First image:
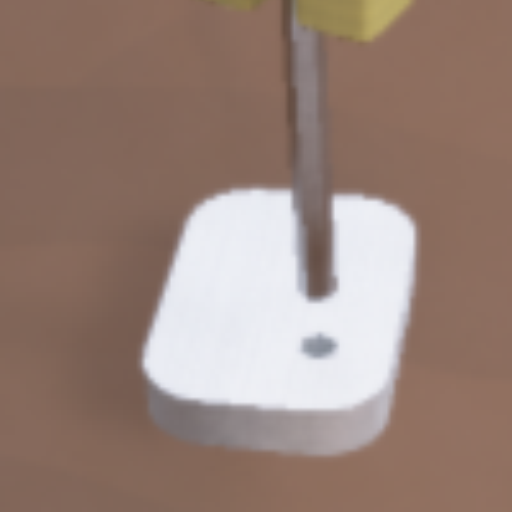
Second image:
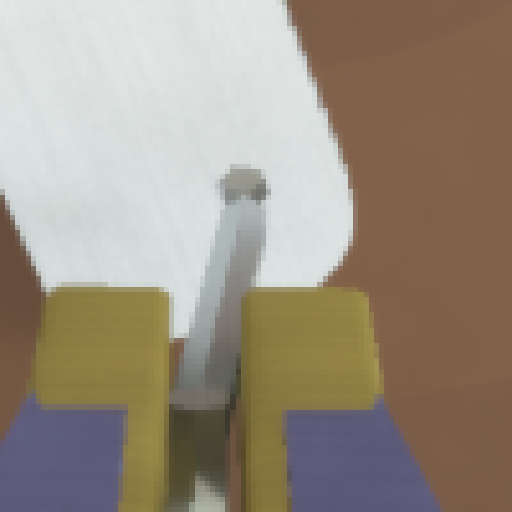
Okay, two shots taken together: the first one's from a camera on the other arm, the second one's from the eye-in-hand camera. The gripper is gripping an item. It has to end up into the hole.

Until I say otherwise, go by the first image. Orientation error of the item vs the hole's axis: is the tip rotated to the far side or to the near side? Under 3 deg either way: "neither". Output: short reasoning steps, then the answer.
If it were straight, the item would be seen about 52° from end-on
It's seen about 58° from end-on
Its tail end leans 58 - 52 = 6° to the far side, so its tip points to the near side
So: near side
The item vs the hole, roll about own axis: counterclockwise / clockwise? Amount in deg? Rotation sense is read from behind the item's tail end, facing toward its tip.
clockwise, 21 deg
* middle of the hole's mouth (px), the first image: [318, 346]
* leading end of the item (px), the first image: [317, 293]
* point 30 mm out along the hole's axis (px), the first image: [314, 125]
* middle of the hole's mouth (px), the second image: [243, 189]
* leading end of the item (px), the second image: [245, 220]
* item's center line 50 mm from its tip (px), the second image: [196, 431]
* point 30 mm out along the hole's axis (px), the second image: [250, 321]
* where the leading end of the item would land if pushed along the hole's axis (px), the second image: [243, 189]
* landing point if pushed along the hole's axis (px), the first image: [318, 346]
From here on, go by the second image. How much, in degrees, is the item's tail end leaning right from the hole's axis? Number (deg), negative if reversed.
-4
